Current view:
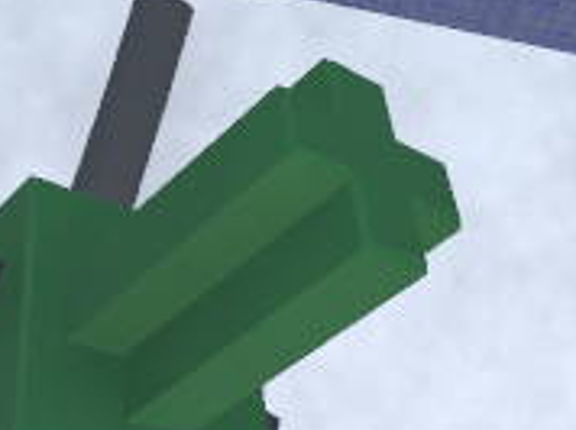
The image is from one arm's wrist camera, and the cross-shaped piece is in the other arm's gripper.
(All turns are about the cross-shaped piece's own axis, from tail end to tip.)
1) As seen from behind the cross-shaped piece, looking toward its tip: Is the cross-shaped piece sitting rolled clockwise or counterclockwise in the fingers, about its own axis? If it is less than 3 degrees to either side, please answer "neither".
clockwise

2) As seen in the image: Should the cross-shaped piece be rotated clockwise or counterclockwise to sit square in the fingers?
clockwise
